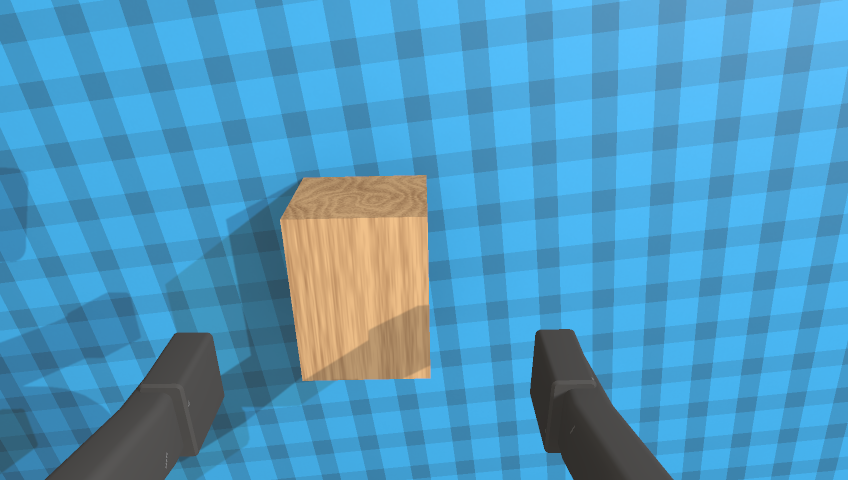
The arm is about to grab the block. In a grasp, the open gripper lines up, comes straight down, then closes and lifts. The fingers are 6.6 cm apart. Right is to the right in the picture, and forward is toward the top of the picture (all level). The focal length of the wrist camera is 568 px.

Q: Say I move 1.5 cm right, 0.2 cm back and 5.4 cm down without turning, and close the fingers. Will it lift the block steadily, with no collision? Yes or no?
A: No

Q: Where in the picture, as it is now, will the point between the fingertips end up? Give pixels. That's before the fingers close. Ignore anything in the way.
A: (440, 257)

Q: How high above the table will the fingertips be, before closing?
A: 1.0 cm
